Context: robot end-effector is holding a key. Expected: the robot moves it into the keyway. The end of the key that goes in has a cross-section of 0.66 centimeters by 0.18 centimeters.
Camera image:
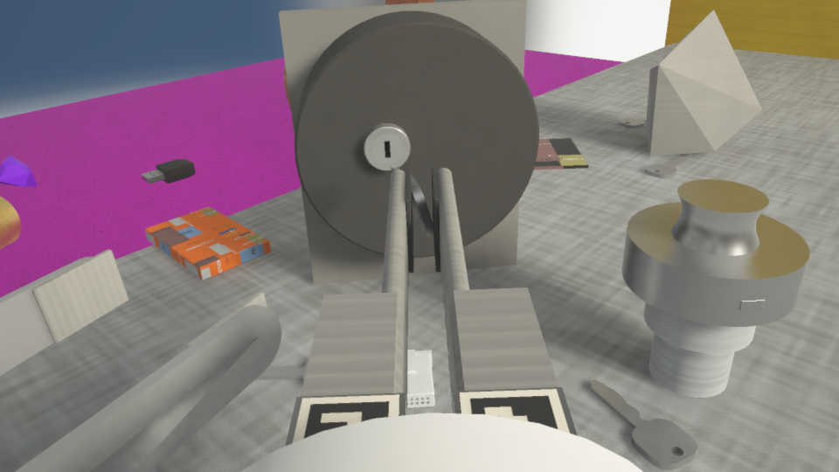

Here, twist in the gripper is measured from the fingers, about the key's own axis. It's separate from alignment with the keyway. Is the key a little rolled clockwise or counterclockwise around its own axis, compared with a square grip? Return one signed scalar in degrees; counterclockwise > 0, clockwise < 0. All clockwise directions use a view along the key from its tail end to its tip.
15
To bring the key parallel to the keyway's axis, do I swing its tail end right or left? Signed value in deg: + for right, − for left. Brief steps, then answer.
Tip at (393,167)
30 mm back along its center line: (414,198)
If it were straight, that would be at (402,200)
The difference has a component of 11.8 px right
At about 3.08 px/mm, that's 11.8 / 3.08 = 3.8 mm
Its tail end leans asin(3.8 / 30) = 7° that way, so its tip points left
=> -7
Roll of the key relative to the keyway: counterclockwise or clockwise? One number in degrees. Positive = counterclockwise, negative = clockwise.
15
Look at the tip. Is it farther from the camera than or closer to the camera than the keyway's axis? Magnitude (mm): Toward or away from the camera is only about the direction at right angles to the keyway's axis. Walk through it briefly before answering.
Tip at (393,167), keyway at (387,149)
Gap along the axis ≈ 22.0 mm
Pushed straight in, it lands at (387,147)
Its miss has a component of 1.3 px closer to the camera
Scale that way ≈ 2.39 px/mm
Offset = 1.3 / 2.39 = 0.5 mm
=> closer, 0.5 mm
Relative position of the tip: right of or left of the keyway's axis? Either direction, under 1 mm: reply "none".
none
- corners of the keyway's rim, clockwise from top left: (384,141), (389,140), (390,157), (385,157)
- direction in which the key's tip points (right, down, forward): [-0.26, -0.42, 0.87]
